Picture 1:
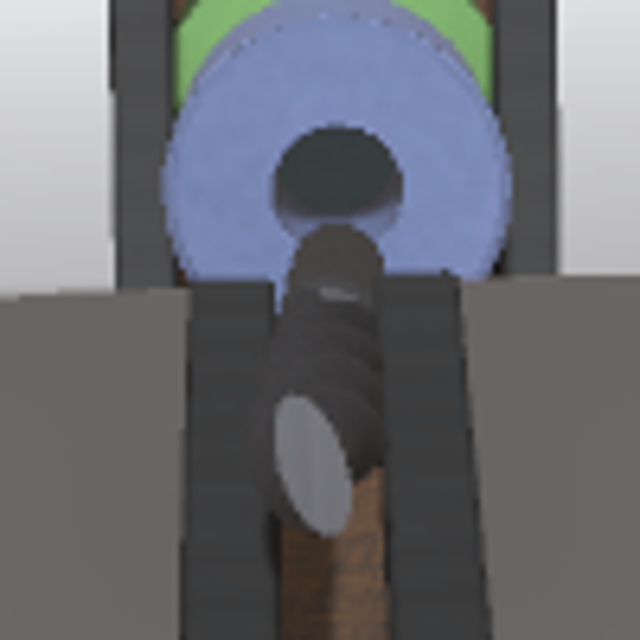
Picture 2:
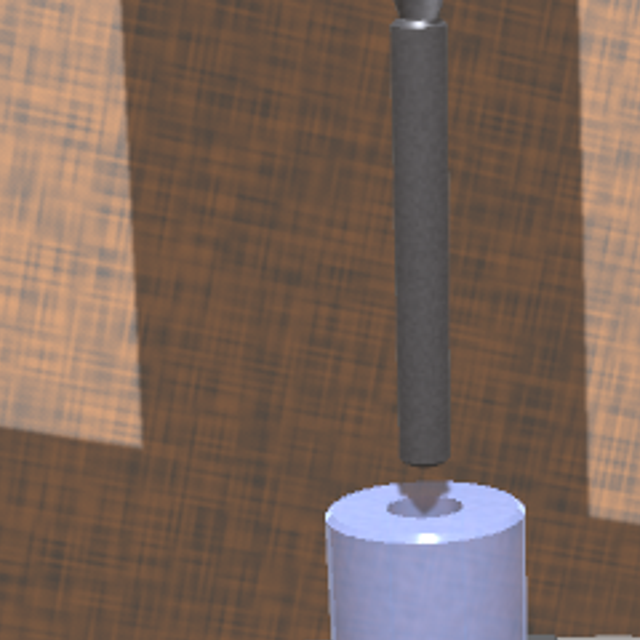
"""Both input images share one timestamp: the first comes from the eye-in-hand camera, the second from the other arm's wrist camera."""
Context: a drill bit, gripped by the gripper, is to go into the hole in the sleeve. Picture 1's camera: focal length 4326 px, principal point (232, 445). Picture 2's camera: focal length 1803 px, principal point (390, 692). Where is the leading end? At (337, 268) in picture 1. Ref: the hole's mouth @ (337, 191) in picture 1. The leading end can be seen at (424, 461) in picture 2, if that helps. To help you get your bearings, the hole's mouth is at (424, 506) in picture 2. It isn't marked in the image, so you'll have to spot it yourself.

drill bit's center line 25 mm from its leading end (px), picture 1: (329, 330)
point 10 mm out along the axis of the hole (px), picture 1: (339, 223)
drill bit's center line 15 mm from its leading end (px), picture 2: (421, 221)
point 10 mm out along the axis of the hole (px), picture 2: (420, 347)
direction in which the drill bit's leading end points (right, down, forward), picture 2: [0.02, 0.91, 0.42]
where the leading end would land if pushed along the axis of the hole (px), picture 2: (425, 495)
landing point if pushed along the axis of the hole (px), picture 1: (336, 260)
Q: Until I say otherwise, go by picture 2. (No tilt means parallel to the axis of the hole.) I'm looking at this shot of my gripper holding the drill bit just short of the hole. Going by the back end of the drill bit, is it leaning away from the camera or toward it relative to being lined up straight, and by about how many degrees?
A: Toward the camera, 2.9°
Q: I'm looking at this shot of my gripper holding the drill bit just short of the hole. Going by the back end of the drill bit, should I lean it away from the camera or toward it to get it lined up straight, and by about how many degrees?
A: Away from the camera, 2.9°
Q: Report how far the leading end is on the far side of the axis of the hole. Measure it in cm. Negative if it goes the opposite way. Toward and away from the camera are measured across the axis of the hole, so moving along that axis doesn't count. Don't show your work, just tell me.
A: 0.25
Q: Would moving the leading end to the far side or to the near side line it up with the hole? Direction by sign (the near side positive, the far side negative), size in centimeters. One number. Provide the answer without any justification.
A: 0.25
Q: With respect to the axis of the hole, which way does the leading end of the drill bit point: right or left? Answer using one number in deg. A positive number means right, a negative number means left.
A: -0.9
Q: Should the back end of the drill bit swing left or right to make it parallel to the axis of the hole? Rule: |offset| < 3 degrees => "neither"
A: neither
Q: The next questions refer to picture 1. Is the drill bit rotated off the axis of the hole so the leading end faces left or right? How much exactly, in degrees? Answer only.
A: 1.0 degrees right
